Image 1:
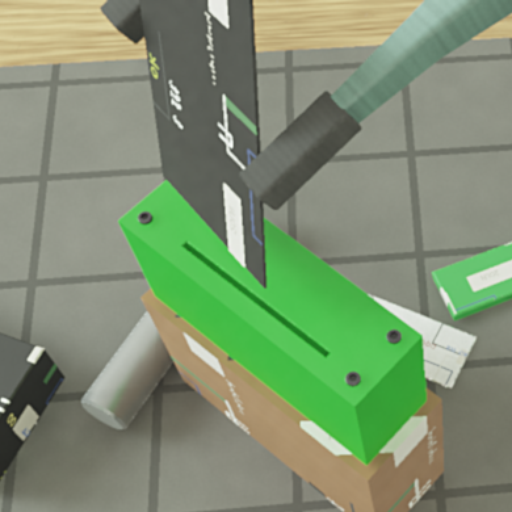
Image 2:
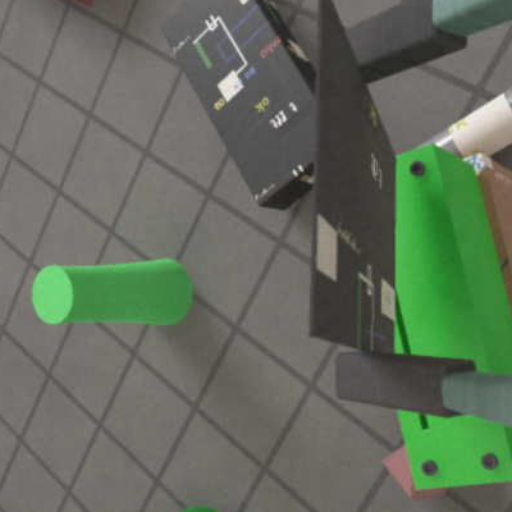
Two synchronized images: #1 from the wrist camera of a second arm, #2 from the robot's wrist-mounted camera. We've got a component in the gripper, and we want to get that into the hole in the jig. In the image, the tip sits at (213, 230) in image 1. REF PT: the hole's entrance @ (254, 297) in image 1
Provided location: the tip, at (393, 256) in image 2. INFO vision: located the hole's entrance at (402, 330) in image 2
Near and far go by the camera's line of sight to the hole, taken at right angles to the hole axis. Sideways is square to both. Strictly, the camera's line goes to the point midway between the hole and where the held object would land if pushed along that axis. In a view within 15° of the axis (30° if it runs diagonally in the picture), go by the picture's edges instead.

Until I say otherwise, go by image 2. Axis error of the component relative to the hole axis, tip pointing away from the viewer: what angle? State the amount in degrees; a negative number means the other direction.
14

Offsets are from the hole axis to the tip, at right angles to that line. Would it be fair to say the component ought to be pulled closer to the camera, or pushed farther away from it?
pushed

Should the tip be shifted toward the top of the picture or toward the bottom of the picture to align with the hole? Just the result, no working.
down

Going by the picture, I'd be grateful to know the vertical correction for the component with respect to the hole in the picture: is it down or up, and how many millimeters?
Down, 20 mm

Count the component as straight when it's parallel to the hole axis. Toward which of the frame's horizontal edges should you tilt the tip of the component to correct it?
Toward the top edge

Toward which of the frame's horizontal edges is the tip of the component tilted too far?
Toward the bottom edge

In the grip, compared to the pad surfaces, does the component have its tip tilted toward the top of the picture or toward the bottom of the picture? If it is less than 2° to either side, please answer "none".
down

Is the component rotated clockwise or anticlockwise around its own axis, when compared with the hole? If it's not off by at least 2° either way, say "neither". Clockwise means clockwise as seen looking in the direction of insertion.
clockwise
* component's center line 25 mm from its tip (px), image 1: (206, 158)
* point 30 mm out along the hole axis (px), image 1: (234, 238)
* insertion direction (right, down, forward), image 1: [-0.03, 0.48, 0.88]
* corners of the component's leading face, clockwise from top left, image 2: (393, 163), (396, 163), (394, 353), (391, 353)
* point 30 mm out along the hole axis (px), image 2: (358, 338)
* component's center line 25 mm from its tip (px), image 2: (379, 237)
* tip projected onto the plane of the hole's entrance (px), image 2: (404, 257)
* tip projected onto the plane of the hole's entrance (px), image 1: (218, 246)

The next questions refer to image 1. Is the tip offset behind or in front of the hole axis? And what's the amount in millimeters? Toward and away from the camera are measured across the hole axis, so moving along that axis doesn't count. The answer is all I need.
20 mm behind
